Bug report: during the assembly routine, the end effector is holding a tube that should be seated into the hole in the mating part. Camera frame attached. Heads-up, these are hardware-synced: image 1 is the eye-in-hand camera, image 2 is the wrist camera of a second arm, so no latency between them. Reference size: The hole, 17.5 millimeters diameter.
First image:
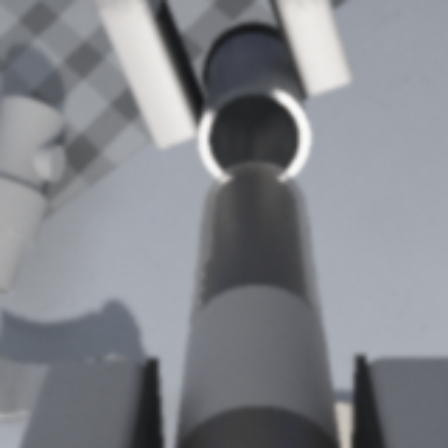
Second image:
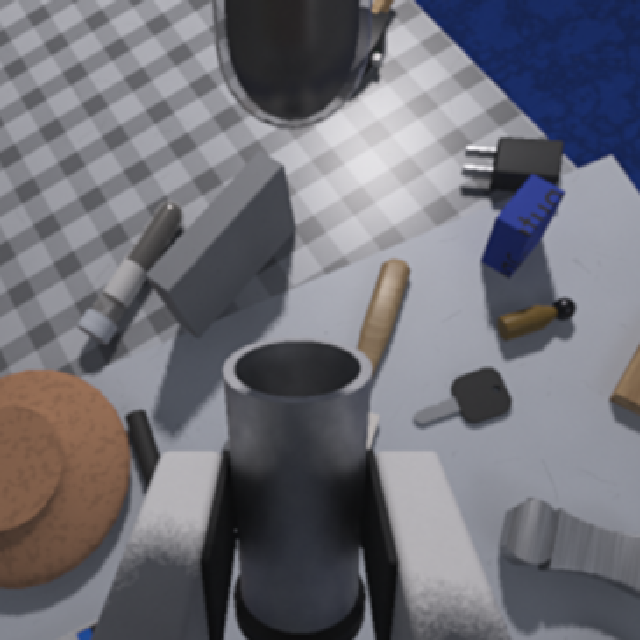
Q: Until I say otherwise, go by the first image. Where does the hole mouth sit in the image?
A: (254, 139)
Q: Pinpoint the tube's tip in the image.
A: (254, 196)
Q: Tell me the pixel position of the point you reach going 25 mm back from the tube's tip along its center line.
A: (255, 265)
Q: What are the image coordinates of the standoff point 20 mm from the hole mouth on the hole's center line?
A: (254, 178)
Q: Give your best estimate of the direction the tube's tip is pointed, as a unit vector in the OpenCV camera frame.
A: [0.02, -0.48, 0.88]
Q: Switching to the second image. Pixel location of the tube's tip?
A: (293, 127)
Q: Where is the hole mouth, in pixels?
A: (297, 366)
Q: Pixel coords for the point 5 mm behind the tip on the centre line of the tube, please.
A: (292, 75)
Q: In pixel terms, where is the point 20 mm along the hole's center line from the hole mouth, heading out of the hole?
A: (295, 215)
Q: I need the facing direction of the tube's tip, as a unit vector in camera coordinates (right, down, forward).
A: [0.03, 0.85, 0.52]
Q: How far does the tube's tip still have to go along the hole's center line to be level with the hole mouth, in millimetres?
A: 29.6 mm
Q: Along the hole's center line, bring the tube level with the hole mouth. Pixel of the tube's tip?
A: (296, 368)
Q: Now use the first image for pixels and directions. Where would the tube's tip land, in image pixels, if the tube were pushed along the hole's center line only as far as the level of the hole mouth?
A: (253, 136)
